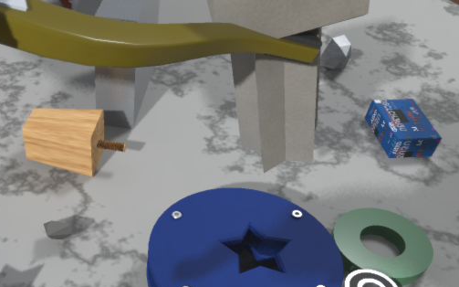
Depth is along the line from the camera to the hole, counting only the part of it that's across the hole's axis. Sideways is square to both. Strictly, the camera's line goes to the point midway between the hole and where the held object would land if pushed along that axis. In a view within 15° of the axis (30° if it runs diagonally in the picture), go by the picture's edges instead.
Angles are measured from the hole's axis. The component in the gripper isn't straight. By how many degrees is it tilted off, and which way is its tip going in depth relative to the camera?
13°, tip away from the camera

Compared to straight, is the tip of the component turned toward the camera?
No

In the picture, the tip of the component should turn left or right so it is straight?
left

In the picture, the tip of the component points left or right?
right

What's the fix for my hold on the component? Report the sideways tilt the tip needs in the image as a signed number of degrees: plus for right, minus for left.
-12°

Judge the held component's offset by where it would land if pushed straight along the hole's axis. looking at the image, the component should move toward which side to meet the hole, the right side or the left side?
the right side

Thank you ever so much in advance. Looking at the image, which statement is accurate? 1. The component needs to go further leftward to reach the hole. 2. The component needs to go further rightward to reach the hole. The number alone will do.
2

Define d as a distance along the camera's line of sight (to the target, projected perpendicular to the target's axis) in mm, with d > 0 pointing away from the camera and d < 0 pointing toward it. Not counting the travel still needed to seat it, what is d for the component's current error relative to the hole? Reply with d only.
1.8

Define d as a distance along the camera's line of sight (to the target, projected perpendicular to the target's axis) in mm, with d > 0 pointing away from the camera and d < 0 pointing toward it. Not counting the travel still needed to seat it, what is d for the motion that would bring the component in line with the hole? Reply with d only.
-1.8
